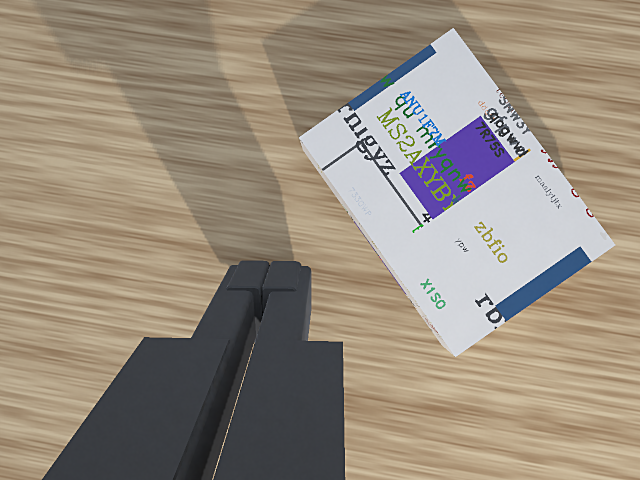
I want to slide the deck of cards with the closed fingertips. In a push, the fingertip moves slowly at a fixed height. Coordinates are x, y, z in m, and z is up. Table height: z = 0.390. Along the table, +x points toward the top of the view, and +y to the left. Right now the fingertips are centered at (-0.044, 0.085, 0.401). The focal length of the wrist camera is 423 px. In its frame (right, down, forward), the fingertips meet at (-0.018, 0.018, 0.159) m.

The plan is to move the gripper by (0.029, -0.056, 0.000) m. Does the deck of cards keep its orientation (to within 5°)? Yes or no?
Yes

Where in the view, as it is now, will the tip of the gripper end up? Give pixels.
(420, 210)

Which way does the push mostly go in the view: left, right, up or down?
right
